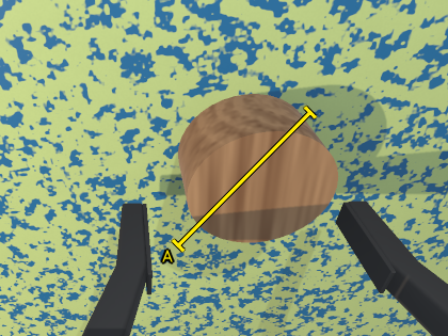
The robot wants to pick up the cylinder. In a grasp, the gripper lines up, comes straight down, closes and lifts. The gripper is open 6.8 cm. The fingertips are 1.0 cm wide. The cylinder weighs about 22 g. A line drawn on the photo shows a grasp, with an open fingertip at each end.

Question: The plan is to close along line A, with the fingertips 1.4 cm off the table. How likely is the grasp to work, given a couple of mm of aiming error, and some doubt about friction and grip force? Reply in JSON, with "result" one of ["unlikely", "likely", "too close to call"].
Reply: {"result": "likely"}
